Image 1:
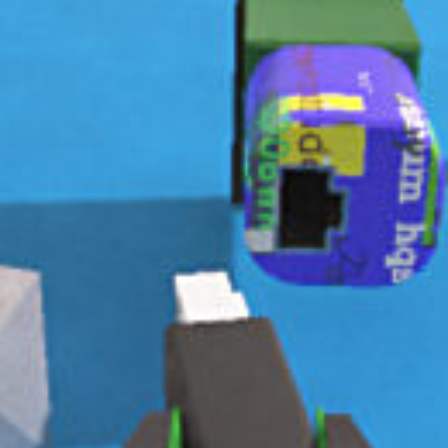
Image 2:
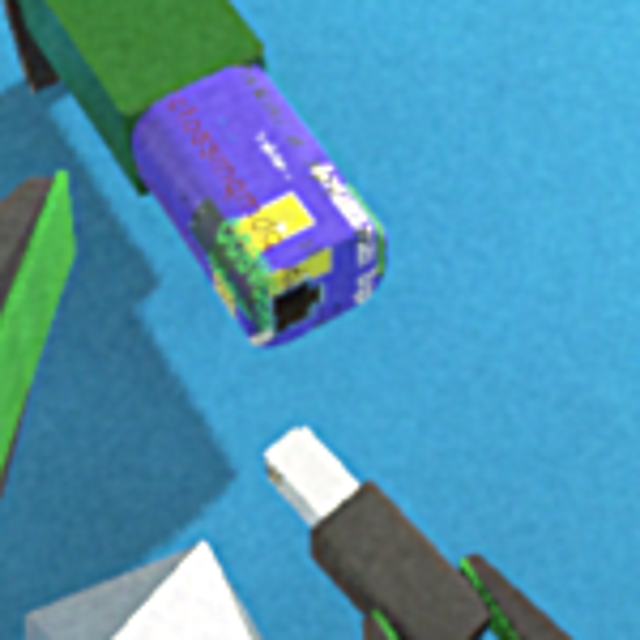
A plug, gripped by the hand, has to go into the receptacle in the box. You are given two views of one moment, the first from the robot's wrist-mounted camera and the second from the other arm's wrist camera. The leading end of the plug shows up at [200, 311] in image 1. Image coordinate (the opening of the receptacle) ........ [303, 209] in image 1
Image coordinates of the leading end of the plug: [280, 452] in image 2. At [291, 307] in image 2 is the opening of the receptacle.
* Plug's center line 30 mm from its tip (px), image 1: [237, 435]
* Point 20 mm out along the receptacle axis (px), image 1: [308, 260]
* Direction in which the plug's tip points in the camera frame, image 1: [-0.16, -0.57, 0.80]
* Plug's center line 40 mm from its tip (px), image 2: [440, 627]
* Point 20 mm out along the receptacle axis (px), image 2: [350, 392]
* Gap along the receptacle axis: 20 mm
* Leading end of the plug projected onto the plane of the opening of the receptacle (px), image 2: [224, 366]
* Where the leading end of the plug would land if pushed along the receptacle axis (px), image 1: [205, 256]

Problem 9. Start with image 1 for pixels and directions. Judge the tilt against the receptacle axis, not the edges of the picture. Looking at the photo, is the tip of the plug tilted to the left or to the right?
To the left.

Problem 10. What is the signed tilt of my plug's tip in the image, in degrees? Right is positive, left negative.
-10.3°

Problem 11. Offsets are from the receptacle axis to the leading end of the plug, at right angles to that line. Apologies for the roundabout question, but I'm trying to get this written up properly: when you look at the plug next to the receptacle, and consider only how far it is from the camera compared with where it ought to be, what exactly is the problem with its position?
It's too far from the camera

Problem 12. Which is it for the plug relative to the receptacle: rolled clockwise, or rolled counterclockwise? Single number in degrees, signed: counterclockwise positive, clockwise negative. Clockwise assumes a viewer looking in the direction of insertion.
1.4

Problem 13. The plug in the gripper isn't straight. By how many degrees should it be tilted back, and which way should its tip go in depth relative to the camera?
6.0°, tip away from the camera

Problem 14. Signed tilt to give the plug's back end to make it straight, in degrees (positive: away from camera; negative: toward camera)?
-6.0°

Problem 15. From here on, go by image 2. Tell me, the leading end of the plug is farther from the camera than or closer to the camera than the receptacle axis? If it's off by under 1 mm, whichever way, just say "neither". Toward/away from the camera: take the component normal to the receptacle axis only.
Farther

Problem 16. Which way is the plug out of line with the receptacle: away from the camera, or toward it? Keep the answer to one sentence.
It is out of line away from the camera.

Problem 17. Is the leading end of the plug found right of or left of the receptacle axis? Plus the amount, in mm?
Left, 16 mm

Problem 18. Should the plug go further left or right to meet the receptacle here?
right
